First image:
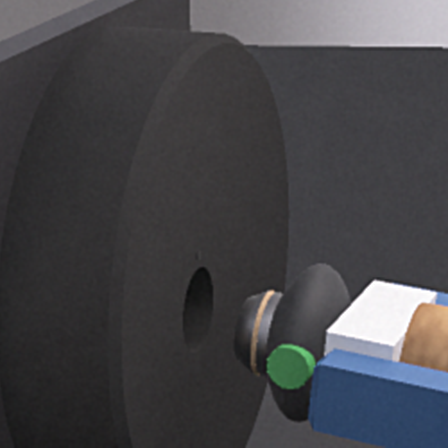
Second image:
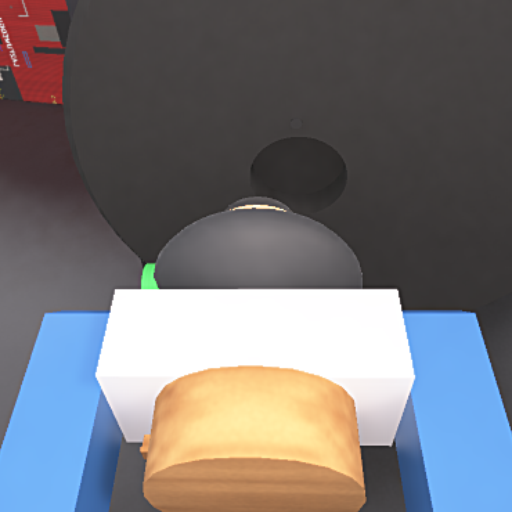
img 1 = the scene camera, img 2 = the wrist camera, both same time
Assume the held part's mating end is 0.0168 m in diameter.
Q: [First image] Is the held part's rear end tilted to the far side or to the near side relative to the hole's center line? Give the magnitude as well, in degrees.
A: Far side, 4°
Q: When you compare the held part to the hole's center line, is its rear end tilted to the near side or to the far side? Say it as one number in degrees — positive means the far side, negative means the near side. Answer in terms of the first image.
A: 4
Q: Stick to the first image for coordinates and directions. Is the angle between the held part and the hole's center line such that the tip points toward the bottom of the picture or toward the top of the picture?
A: Up
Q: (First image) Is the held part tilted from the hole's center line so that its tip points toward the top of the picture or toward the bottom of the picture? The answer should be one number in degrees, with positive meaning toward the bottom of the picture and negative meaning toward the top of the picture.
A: -4
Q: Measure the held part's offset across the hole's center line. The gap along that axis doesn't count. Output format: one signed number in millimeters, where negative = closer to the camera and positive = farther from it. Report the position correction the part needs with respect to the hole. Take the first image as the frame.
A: 6.2
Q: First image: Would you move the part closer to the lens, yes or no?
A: No
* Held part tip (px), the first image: [243, 328]
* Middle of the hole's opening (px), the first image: [198, 309]
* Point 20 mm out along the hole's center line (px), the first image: [291, 322]
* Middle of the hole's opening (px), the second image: [298, 178]
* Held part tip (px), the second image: [257, 223]
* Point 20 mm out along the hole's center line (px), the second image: [297, 254]
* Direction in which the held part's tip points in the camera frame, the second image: [0.04, -0.72, 0.69]
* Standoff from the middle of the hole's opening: 12.2 mm
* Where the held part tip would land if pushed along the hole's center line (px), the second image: [261, 179]
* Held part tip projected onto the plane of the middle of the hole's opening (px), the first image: [186, 320]
